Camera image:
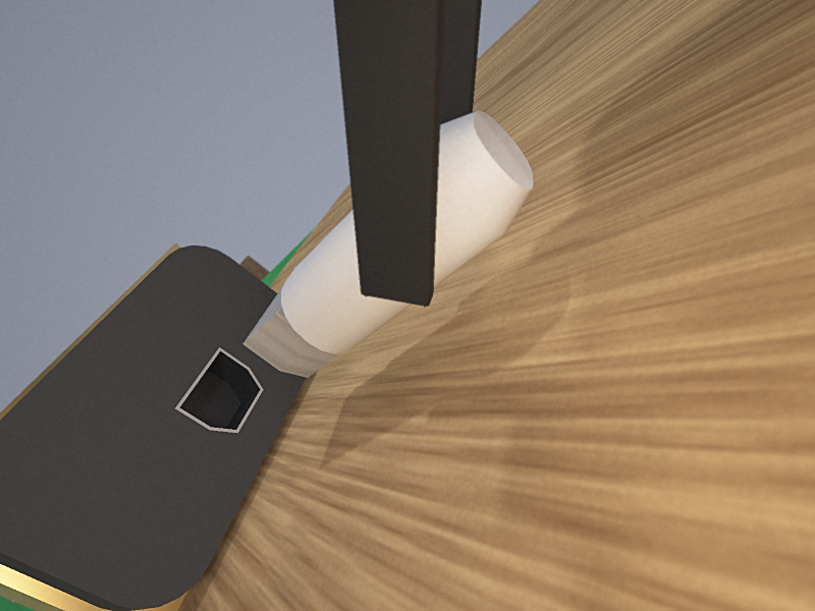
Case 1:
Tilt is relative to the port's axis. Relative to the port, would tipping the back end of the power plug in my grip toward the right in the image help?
No

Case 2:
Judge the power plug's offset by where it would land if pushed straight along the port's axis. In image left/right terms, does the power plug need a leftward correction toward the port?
No

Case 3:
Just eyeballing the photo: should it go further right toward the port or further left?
It should go further right.

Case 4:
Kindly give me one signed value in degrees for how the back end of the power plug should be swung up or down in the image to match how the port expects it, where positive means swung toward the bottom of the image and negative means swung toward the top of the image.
+6°

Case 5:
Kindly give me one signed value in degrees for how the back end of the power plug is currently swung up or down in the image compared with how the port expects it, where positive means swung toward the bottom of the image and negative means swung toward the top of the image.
-6°
